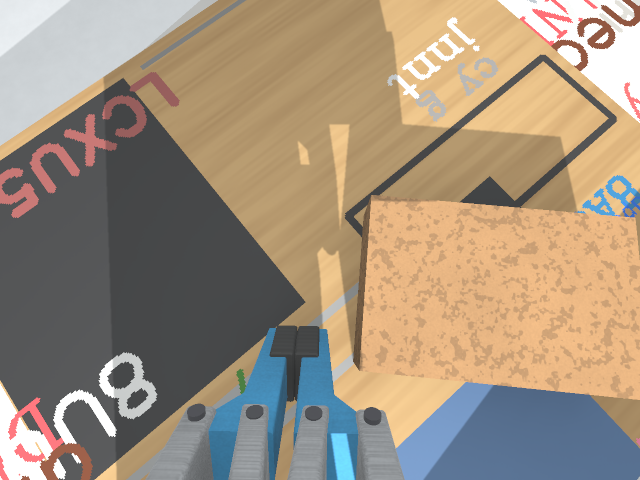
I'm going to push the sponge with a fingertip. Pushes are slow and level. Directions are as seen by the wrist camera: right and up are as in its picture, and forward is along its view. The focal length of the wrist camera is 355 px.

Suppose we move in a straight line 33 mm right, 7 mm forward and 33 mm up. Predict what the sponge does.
It slides, and turns clockwise by about 10° (seen from above).

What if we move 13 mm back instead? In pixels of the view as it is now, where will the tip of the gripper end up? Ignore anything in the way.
(296, 359)

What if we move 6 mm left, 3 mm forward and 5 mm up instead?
(284, 332)
